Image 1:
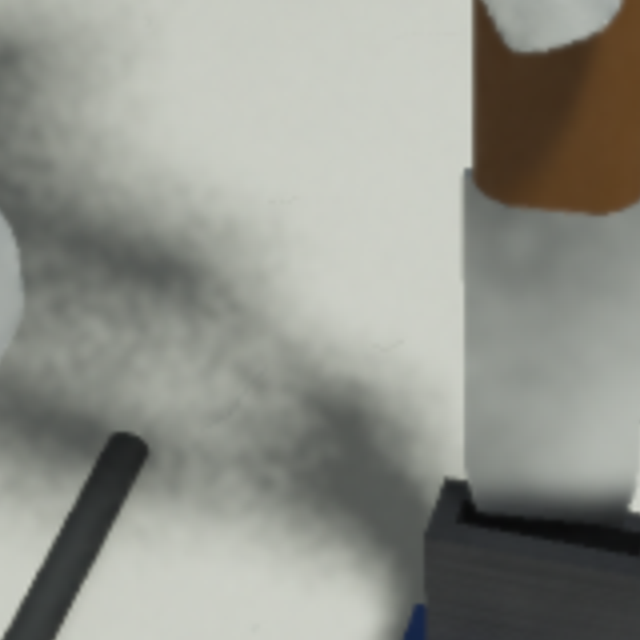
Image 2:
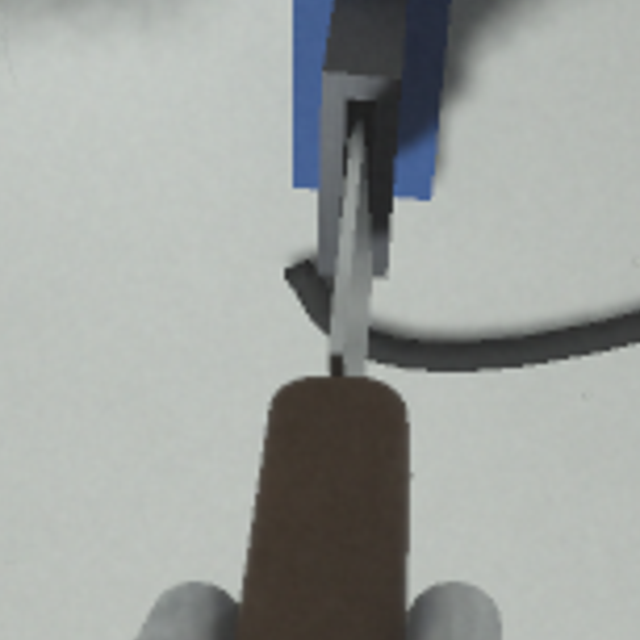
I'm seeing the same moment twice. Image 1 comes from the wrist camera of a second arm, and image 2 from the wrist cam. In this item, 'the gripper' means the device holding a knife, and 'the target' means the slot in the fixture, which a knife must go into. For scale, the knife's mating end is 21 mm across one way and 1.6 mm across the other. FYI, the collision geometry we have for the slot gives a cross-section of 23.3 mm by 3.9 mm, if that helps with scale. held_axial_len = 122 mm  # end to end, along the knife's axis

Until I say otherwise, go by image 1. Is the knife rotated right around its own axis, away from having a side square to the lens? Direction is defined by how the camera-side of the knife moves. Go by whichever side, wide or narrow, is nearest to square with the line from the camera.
no
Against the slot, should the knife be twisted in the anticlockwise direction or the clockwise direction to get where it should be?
clockwise
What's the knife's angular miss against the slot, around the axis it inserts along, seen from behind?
6 degrees counterclockwise
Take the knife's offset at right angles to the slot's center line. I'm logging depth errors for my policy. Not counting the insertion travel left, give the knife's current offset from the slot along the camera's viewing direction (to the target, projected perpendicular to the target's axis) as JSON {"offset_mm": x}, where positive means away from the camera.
{"offset_mm": 1}
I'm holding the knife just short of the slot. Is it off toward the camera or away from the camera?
It's off away from the camera.
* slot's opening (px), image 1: (551, 528)
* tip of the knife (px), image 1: (550, 517)
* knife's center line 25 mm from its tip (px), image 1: (555, 370)
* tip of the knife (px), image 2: (364, 183)
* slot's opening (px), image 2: (356, 182)
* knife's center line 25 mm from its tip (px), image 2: (355, 287)
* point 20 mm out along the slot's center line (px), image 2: (348, 263)
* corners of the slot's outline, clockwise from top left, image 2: (345, 98), (375, 101), (366, 258), (339, 255)
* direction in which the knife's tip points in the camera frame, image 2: [-0.01, -0.73, 0.68]
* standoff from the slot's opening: 1 mm
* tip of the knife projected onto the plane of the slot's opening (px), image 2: (364, 180)
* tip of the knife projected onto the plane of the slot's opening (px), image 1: (550, 521)
